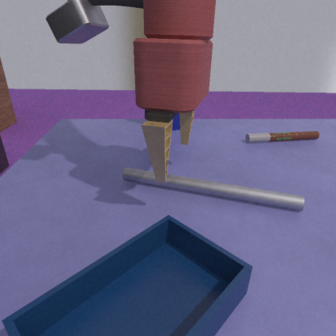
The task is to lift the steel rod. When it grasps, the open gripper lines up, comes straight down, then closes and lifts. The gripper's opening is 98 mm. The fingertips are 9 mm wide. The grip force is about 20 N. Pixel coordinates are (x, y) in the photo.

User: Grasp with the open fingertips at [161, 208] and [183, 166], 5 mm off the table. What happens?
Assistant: It's held firmly, and lifts cleanly.
